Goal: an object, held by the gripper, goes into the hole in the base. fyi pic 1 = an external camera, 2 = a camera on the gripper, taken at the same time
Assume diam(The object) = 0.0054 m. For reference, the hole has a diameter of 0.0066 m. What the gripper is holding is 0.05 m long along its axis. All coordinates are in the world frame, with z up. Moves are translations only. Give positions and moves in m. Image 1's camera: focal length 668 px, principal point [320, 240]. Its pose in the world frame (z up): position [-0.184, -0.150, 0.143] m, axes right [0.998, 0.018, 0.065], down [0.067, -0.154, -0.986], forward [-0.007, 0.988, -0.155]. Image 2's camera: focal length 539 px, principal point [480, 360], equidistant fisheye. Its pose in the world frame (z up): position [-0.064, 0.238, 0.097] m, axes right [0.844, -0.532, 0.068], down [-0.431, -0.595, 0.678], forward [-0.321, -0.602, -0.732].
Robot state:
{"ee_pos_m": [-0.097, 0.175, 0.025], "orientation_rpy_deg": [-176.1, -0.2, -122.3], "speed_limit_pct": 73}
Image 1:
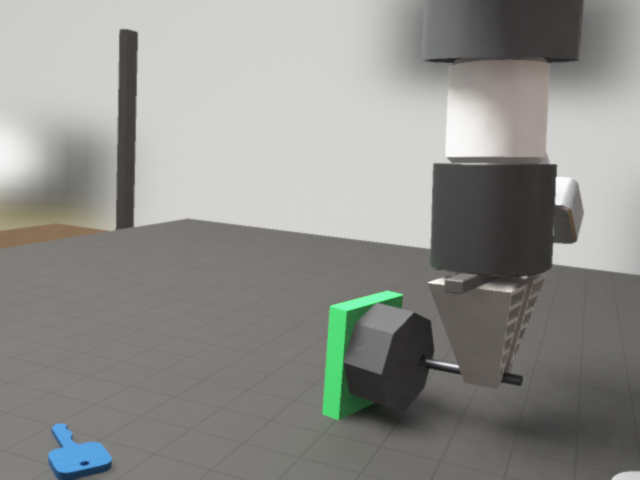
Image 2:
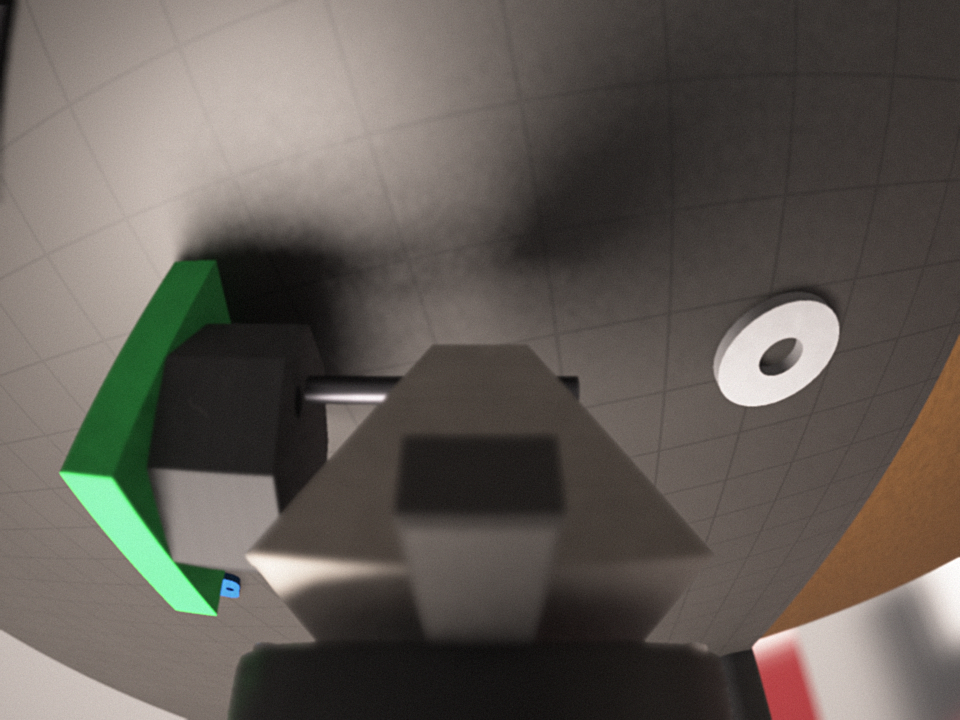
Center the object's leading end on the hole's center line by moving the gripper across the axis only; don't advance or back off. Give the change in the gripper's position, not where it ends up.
[-0.001, -0.002, 0.001]
